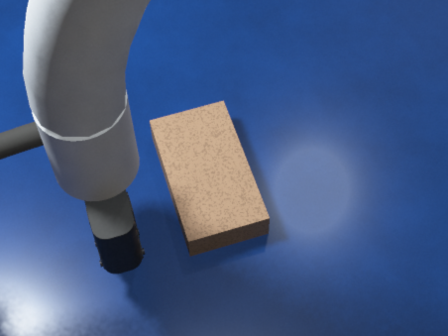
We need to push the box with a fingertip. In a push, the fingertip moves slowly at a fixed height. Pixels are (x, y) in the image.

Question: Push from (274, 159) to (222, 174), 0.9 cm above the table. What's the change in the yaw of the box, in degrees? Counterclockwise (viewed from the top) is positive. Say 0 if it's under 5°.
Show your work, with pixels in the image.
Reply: In the image, it goes mostly left.
The center of mass is at (207, 175).
The push's line passes through the center of mass.
Pushing left, through the center of mass, slides it with almost no turn.
Answer: 0
